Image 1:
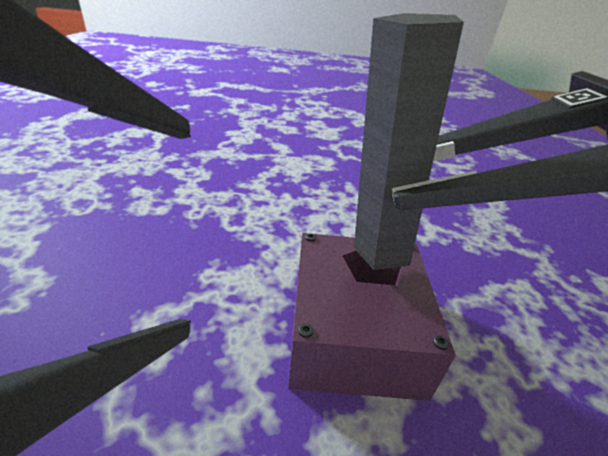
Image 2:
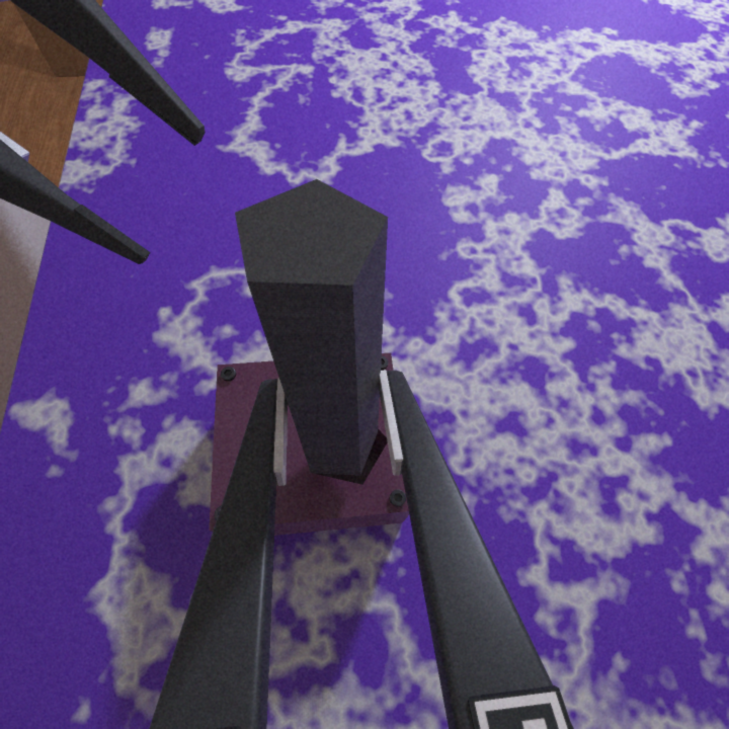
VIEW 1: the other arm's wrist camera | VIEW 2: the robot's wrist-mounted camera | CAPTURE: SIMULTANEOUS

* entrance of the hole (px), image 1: (373, 265)
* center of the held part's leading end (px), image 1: (384, 250)
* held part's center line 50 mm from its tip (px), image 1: (396, 168)
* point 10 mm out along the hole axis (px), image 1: (377, 251)
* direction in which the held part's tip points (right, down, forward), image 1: [0.02, 0.80, 0.60]
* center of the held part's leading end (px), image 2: (338, 441)
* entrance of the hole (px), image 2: (345, 443)
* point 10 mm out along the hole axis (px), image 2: (345, 437)
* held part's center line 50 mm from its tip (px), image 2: (329, 380)
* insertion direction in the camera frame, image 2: [-0.03, 0.44, 0.90]
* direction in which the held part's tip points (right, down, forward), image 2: [0.01, 0.52, 0.85]
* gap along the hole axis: 13.3 mm
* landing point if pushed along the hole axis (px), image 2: (338, 450)
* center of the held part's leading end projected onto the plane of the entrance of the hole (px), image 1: (379, 268)

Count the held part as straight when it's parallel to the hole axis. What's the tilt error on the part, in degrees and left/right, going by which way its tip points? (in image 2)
2° right

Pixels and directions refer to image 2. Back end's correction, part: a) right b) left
a

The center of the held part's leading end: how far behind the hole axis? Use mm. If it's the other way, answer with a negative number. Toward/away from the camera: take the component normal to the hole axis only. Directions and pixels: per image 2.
-2.8

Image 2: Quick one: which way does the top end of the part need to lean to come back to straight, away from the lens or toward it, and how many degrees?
Toward the lens, 6°

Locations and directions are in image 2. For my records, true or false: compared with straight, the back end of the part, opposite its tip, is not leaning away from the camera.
False

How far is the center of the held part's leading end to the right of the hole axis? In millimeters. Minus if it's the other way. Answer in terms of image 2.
-2.9

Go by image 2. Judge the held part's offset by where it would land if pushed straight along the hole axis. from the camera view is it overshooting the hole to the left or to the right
to the left

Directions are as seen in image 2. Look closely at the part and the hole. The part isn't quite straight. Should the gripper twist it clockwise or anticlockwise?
clockwise

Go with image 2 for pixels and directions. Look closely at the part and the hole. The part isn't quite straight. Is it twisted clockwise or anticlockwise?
anticlockwise

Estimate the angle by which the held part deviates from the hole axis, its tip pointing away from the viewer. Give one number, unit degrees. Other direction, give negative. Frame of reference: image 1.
3

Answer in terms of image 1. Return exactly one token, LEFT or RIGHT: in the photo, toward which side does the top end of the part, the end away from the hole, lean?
LEFT

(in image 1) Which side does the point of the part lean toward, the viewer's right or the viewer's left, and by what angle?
The viewer's right, 5°
